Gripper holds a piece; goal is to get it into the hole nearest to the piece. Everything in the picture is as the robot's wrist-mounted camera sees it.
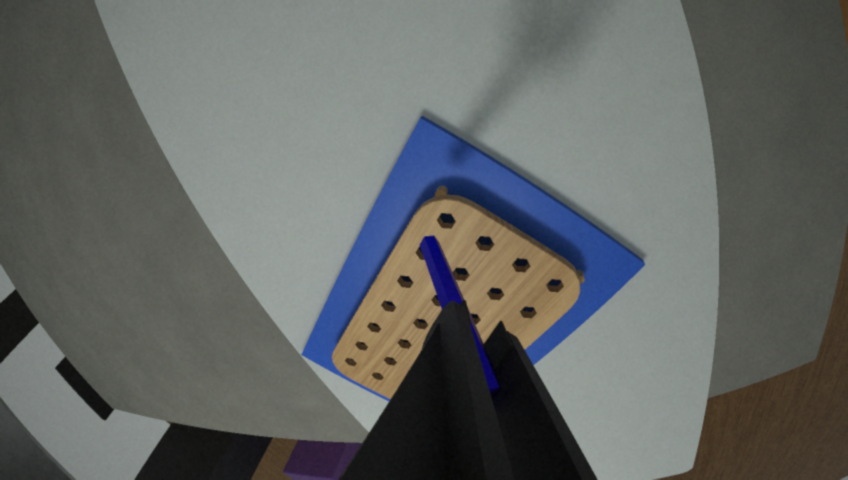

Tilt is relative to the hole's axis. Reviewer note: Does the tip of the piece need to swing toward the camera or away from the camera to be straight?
The tip needs to swing 11° toward the camera.

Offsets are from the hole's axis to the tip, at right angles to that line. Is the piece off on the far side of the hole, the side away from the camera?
No

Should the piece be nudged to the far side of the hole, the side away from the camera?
Yes

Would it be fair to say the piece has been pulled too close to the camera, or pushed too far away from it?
pulled

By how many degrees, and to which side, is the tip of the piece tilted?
21° to the left

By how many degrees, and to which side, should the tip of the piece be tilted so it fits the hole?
21° to the right

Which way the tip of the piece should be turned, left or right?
It should be turned to the right.

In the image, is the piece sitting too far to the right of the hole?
No

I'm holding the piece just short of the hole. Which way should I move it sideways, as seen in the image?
Right.

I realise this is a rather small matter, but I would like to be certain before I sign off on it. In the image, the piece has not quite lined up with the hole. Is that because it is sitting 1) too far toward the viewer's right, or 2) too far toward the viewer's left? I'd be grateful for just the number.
2
